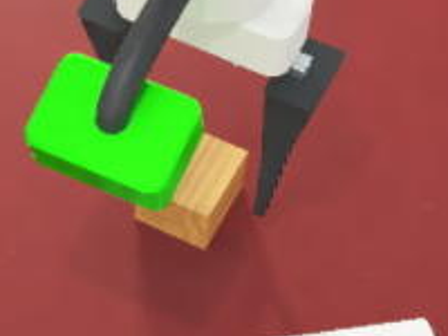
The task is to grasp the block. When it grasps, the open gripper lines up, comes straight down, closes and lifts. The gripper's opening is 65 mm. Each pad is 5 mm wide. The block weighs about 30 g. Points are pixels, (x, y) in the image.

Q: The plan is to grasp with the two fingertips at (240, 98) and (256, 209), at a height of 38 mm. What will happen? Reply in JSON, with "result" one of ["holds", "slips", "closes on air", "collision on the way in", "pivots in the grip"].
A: {"result": "closes on air"}
